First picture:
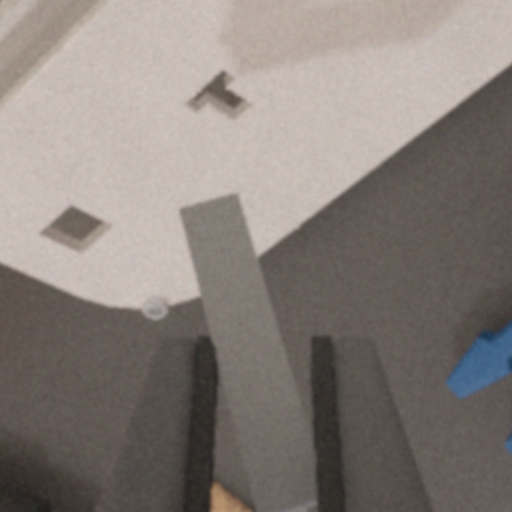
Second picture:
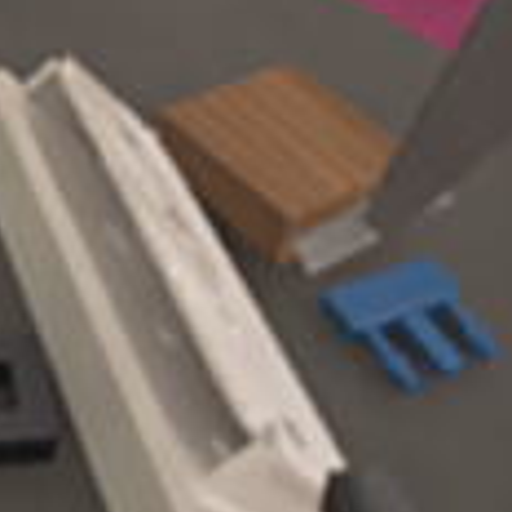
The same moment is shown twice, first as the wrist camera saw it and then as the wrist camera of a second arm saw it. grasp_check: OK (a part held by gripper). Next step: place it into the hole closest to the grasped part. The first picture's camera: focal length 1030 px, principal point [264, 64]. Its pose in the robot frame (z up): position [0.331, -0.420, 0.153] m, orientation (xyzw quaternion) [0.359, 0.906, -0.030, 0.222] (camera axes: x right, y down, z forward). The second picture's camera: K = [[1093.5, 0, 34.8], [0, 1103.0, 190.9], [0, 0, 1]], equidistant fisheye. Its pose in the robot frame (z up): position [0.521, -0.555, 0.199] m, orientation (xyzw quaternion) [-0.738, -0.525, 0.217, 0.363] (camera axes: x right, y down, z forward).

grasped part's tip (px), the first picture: [210, 212]
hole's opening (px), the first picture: [224, 101]
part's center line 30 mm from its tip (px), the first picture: [281, 468]
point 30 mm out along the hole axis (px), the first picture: [251, 281]
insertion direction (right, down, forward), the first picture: [-0.13, -0.65, 0.75]
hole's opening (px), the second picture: [231, 318]
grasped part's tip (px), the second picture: [301, 258]
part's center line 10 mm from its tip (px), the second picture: [343, 237]
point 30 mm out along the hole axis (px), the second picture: [340, 231]
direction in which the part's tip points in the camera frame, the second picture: [-0.89, 0.44, 0.13]
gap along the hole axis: 0.0204 m
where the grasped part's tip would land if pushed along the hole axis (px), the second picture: [226, 317]
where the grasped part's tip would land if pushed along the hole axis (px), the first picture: [197, 96]
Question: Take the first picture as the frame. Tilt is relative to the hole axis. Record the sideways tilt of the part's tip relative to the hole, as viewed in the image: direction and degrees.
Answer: Left, 8°
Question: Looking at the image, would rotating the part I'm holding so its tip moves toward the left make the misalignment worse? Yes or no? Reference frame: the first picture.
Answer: Yes
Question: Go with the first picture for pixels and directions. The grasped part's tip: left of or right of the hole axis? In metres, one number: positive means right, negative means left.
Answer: -0.0036
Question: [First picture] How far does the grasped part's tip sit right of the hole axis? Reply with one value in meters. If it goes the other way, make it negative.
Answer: -0.0036
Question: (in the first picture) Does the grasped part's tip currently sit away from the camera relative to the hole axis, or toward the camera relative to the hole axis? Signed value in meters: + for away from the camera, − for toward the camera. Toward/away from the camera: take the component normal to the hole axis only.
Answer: -0.0015
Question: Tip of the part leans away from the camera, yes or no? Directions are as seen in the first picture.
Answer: No
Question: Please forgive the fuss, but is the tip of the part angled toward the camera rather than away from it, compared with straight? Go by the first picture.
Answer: Yes
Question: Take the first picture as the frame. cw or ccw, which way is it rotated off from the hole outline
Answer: cw
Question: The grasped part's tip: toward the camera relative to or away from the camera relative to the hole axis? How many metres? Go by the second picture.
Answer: toward, 0.0038 m
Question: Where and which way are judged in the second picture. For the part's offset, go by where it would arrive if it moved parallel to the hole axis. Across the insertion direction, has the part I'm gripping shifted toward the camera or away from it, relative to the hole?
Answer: It has shifted toward the camera.
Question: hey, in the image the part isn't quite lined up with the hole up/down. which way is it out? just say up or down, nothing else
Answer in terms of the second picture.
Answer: up
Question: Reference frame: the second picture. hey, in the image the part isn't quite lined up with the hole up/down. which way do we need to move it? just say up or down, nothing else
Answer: down
